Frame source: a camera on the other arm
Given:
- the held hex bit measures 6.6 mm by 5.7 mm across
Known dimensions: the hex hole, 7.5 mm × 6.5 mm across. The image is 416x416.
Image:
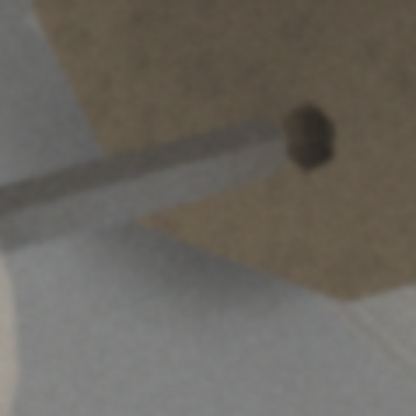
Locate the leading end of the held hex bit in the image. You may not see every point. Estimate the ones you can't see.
(266, 146)
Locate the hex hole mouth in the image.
(307, 137)
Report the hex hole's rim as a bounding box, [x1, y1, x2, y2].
[280, 102, 335, 172]
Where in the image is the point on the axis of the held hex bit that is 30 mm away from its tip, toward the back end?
(58, 204)
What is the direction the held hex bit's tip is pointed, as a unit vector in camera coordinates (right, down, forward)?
[0.73, -0.22, 0.65]
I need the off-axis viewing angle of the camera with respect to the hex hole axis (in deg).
36 degrees
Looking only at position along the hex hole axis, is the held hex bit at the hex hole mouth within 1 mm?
no
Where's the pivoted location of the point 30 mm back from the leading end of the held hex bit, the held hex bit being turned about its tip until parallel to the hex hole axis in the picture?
(68, 183)
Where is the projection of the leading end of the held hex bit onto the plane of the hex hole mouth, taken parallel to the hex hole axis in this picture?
(309, 138)
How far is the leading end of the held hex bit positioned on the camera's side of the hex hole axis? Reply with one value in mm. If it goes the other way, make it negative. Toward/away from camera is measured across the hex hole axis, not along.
+0.1
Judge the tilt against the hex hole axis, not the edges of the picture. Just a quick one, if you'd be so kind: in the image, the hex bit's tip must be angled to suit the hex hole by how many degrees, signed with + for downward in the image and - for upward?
+3°
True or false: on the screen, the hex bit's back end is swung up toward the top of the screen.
False
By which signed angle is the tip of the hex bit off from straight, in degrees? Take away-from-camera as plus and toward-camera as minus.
-3°
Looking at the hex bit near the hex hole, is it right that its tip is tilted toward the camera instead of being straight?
Yes
